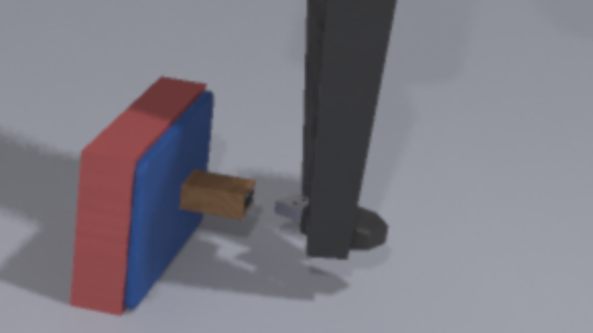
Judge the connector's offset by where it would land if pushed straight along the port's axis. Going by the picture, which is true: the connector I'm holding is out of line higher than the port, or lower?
higher
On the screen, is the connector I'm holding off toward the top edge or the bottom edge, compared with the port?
top
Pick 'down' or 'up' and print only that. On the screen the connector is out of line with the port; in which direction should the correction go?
down
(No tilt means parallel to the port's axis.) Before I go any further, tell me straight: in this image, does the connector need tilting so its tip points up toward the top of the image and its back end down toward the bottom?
No
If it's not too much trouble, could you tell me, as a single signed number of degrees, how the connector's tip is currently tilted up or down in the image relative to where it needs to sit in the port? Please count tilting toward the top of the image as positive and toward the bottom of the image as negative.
+9°
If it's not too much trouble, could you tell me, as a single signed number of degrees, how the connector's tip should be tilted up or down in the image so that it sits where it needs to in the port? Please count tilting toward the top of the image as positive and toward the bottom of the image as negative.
-9°
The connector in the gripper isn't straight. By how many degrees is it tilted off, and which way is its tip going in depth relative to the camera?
20°, tip away from the camera
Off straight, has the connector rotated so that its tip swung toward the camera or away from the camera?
Away from the camera
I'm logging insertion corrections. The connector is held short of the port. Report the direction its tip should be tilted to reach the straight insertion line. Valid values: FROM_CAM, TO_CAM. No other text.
TO_CAM
